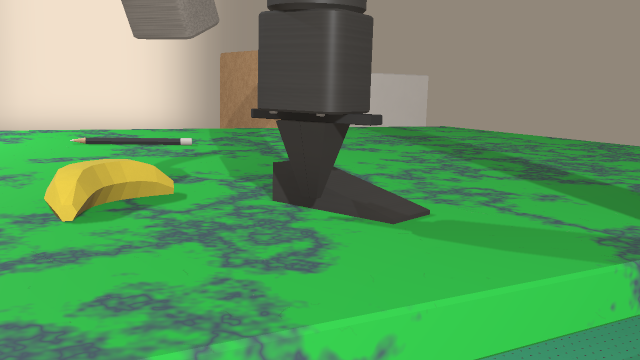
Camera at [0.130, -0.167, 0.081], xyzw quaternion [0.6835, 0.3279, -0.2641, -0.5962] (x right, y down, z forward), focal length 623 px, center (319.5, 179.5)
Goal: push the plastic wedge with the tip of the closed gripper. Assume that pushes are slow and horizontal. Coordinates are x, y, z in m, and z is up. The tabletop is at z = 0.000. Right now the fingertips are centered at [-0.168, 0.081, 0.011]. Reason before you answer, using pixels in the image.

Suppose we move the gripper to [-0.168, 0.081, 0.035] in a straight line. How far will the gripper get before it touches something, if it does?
Path of the gripper's tip: [311, 197] to [312, 160]
Height above the table: 0.011 m to 0.035 m
Nothing is in the way.
Answer: All the way
